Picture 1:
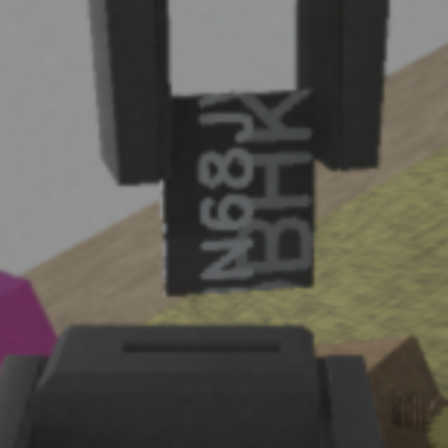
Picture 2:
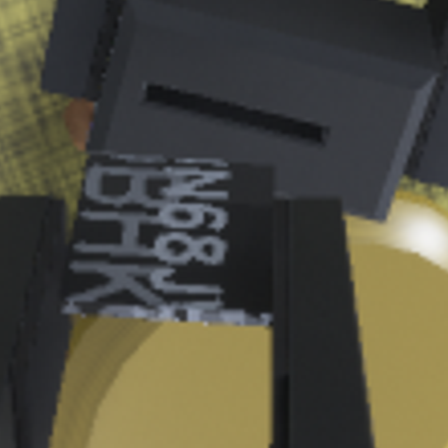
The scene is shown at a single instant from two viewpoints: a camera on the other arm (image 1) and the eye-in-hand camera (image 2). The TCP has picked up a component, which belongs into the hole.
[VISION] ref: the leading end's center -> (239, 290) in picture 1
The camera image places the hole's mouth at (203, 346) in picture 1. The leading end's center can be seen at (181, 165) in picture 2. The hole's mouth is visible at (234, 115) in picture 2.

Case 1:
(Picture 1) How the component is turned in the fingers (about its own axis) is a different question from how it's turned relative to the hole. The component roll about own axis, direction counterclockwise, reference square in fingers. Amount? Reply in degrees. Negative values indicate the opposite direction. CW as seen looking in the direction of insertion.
-4.1

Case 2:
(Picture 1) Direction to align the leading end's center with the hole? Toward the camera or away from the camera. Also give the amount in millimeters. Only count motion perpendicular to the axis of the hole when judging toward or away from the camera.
Toward, 4.5 mm

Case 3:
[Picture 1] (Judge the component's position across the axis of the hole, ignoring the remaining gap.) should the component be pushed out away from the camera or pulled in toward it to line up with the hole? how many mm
pulled in toward the camera, 4.5 mm

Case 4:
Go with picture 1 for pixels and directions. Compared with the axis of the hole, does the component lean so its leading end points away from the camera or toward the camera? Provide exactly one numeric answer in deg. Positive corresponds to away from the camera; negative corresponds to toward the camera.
0.0

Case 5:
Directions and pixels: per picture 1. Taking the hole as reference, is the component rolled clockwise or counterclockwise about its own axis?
Counterclockwise

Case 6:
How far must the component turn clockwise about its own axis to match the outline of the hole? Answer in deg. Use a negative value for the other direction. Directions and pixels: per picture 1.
+11.0

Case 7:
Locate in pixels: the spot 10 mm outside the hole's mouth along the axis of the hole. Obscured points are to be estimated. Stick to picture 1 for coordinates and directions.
(202, 287)

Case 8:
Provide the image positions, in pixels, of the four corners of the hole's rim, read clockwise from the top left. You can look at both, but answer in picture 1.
(126, 343), (280, 343), (280, 350), (124, 350)

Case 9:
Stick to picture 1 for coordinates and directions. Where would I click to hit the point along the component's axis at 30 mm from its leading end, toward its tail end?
(238, 105)

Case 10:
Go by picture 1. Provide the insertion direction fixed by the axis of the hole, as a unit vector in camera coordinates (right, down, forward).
[0.00, 0.96, 0.28]

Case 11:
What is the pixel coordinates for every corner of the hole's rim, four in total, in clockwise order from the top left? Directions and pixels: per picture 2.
(147, 84), (326, 128), (321, 145), (142, 101)

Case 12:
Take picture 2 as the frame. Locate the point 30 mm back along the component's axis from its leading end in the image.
(166, 302)

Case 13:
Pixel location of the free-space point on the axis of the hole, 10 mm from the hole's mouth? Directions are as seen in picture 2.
(232, 154)

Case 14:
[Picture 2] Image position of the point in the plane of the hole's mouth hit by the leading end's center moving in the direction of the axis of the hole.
(184, 135)

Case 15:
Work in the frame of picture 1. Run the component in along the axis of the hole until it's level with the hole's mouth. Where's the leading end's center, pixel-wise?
(239, 335)

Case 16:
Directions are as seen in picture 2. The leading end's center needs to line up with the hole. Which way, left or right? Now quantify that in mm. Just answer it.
Right, 6.4 mm
